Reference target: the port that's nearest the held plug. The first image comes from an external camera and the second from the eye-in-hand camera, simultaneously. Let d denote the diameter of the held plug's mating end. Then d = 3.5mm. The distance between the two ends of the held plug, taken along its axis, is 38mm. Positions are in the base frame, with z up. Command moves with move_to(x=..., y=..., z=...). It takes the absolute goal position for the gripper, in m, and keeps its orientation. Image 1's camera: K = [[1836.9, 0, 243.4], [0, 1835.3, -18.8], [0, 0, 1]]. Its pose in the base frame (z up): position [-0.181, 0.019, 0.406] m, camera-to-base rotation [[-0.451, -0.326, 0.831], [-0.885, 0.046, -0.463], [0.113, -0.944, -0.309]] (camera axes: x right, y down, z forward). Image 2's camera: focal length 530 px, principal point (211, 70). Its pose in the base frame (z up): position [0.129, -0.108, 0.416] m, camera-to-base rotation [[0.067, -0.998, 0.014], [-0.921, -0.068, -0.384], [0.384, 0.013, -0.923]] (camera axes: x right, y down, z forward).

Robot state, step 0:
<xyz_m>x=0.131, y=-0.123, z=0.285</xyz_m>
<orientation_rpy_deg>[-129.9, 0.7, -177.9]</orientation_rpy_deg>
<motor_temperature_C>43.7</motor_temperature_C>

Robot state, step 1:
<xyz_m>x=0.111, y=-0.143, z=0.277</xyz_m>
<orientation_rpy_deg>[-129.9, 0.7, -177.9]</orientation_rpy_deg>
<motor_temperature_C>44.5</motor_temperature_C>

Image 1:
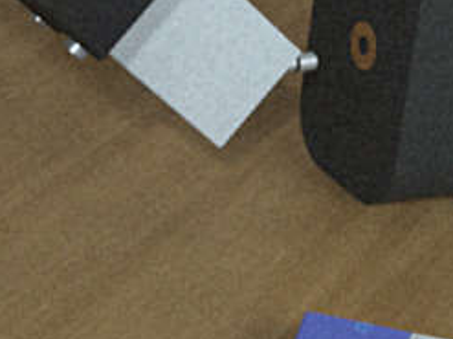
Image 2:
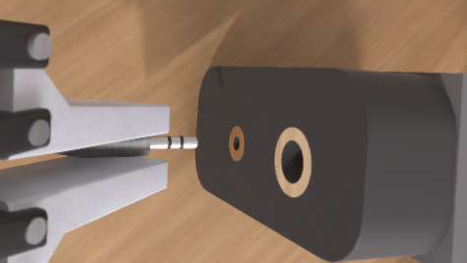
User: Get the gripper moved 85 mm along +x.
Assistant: move_to(x=0.196, y=-0.143, z=0.277)
